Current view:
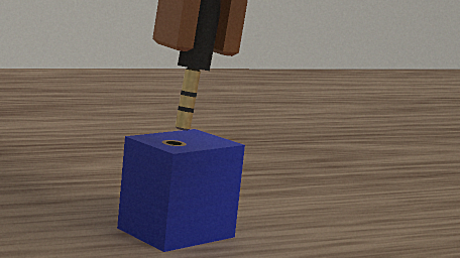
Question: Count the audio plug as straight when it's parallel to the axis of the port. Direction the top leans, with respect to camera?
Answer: Away from the camera.
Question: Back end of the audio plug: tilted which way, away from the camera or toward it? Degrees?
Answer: Away from the camera, 8°
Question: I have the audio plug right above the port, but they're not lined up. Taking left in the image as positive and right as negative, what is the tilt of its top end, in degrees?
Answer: -5°
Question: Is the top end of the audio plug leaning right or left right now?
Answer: Right
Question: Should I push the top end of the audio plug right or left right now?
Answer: Left
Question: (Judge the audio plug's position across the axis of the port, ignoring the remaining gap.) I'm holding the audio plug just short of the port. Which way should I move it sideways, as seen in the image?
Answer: Left.
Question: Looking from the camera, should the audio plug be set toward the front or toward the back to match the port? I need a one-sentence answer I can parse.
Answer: It should be set toward the back.
